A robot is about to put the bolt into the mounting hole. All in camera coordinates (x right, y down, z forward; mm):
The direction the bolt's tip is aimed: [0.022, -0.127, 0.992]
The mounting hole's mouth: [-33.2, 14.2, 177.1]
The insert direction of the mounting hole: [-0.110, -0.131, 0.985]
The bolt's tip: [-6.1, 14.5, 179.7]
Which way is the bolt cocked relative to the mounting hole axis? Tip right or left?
right
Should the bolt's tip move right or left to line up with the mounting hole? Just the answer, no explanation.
left
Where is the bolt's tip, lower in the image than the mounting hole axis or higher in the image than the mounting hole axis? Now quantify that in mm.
lower, 0.7 mm
